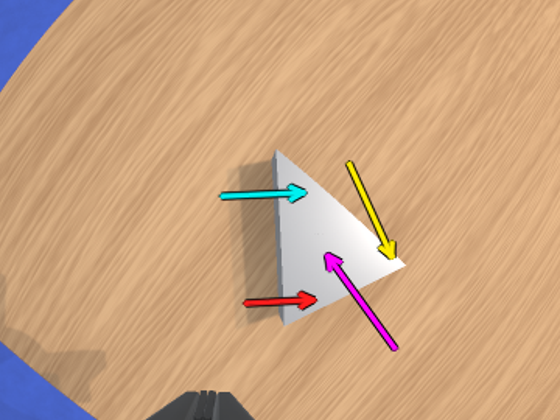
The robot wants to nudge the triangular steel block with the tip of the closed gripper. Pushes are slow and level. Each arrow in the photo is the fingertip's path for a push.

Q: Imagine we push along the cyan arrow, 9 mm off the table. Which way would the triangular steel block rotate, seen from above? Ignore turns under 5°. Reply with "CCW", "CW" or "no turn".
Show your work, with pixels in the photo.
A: The push goes from (222, 196) to (303, 192).
In the photo, it goes mostly right.
The center of mass is at (318, 245).
The push's line passes above the center of mass.
Pushing right, above the center of mass, turns it clockwise.
Answer: CW
